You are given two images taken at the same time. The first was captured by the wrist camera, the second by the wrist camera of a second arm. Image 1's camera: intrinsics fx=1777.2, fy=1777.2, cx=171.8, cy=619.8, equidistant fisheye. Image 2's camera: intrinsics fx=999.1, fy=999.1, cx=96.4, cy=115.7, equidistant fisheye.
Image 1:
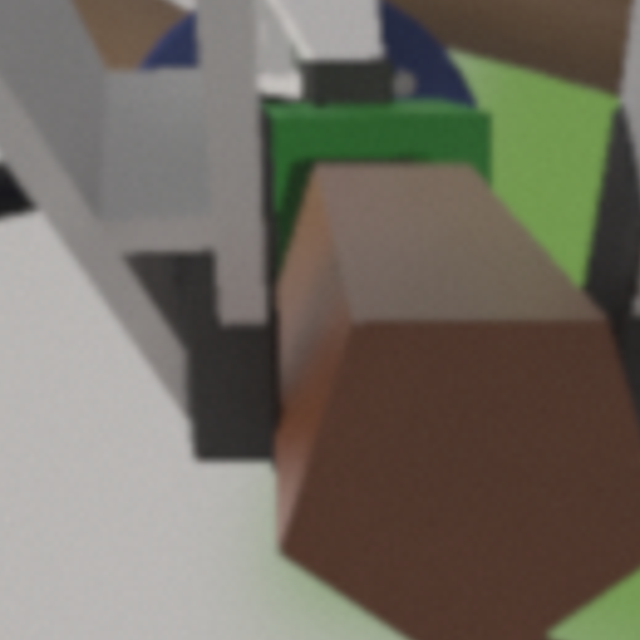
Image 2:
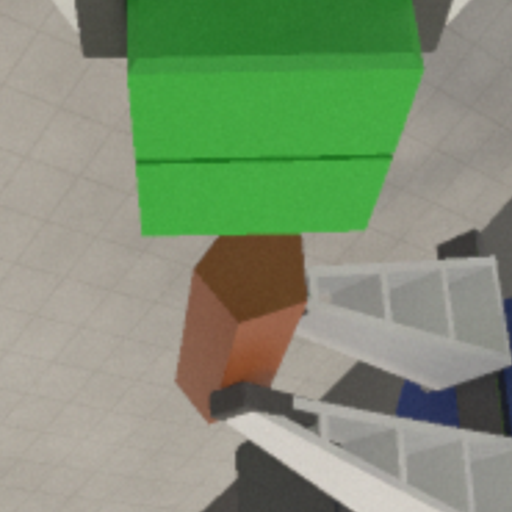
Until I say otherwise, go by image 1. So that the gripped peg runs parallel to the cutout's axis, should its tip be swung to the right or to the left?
left

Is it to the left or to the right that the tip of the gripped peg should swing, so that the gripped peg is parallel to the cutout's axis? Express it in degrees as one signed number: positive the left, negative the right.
2.5

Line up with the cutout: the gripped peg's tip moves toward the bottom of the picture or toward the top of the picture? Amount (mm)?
down, 3.8 mm

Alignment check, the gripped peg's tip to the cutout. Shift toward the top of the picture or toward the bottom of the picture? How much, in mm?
down, 3.8 mm

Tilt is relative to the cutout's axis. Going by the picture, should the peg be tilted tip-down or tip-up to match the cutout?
tip-down

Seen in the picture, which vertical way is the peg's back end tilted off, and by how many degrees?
Down, 3.4°

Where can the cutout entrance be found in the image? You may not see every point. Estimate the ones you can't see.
[364, 251]

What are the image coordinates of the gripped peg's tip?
[393, 268]

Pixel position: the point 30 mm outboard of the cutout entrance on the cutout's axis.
[392, 283]

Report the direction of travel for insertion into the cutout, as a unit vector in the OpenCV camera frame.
[0.01, -0.32, 0.95]

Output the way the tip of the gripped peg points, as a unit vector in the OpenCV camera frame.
[0.05, -0.37, 0.93]

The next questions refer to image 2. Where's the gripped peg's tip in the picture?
[255, 268]

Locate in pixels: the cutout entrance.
[249, 140]

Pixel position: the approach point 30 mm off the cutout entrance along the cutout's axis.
[239, 221]

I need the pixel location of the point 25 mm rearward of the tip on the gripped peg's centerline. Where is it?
[241, 316]

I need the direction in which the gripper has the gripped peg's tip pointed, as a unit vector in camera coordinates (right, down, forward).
[-0.02, -0.56, -0.83]

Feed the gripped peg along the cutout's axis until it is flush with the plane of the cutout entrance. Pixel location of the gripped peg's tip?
[274, 150]

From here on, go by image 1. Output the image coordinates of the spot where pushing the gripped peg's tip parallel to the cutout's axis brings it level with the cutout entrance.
[347, 220]
